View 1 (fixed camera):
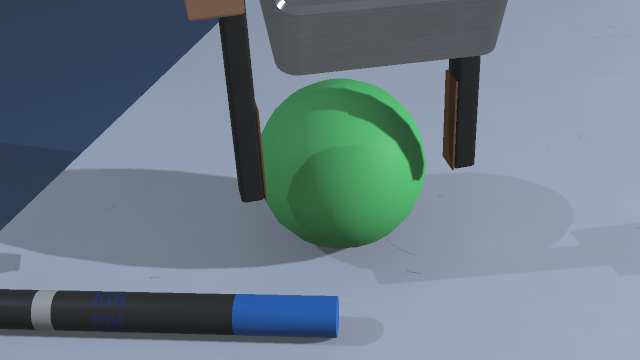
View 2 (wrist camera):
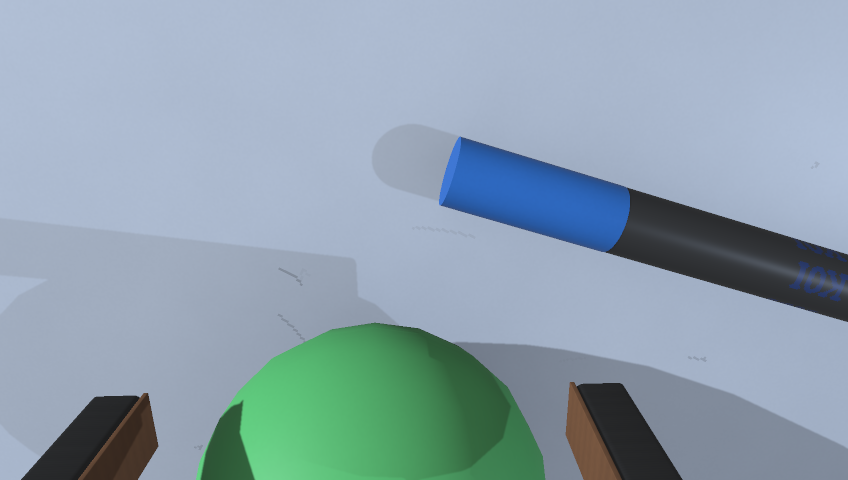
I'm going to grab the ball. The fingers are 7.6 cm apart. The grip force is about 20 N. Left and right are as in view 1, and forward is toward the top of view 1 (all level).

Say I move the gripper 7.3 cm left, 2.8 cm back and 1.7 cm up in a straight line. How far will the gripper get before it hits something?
About 1.6 cm
